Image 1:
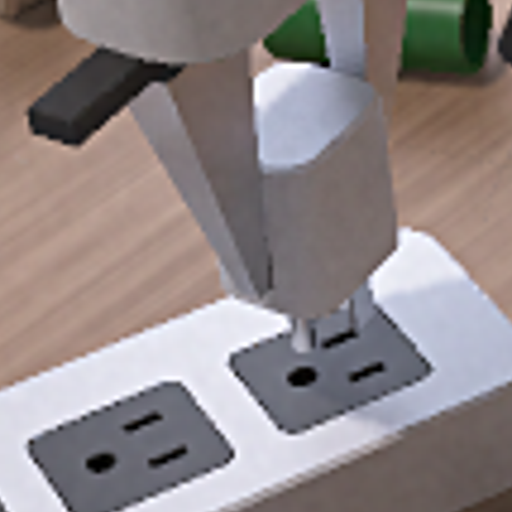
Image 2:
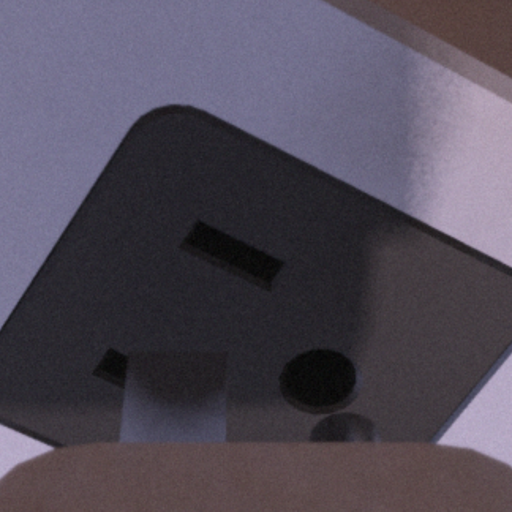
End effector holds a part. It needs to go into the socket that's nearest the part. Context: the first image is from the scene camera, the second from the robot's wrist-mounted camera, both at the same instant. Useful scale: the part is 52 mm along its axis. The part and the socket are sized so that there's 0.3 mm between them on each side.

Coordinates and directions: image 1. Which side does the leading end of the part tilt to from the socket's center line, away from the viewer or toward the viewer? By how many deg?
1° away
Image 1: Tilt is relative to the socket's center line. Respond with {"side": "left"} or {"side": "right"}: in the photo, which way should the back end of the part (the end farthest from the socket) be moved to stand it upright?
{"side": "left"}
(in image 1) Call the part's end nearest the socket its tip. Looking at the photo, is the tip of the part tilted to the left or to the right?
To the left.
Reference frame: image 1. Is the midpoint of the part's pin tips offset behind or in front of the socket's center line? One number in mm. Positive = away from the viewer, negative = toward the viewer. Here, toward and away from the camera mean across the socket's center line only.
0.0
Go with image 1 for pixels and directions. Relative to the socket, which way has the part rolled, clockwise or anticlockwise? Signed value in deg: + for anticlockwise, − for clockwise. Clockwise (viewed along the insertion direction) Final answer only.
31
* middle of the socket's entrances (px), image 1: (329, 365)
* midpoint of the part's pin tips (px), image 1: (321, 328)
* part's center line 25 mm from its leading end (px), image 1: (306, 227)
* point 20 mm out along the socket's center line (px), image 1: (313, 285)
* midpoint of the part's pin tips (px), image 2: (256, 436)
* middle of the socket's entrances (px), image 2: (251, 349)
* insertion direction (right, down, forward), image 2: [-0.01, -0.45, 0.89]
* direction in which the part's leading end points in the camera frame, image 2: [0.00, -0.41, 0.91]
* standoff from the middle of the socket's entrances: 9.3 mm
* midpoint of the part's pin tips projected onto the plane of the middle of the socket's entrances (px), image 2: (252, 349)
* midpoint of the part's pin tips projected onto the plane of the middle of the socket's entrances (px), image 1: (329, 365)
